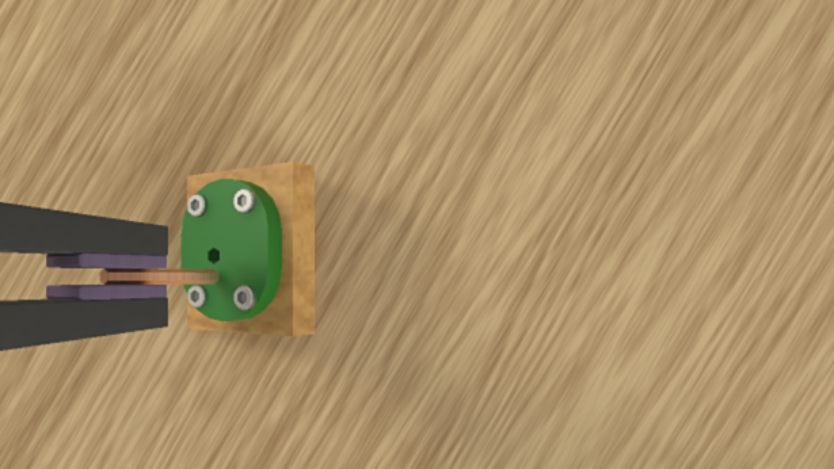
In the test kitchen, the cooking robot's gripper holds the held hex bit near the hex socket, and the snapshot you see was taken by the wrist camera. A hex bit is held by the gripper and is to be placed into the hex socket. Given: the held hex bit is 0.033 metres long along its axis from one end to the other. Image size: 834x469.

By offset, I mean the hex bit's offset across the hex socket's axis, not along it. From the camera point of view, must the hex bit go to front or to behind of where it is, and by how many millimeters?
To behind, 1 mm
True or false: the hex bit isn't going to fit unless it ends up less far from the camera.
False
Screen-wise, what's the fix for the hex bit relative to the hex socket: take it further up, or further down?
Take it further up on the screen.
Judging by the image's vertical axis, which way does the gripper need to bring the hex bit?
Up
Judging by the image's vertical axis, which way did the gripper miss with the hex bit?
Down
